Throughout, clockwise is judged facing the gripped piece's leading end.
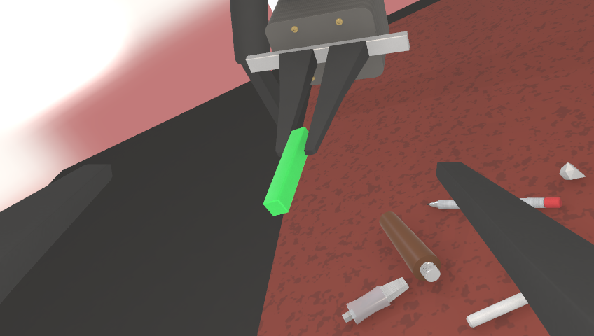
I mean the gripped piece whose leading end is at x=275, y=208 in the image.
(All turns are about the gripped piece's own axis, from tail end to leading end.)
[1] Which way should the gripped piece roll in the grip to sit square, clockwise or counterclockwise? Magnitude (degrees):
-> Clockwise, 16°
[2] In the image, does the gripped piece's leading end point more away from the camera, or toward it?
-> Toward
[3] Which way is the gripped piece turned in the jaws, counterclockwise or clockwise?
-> Counterclockwise
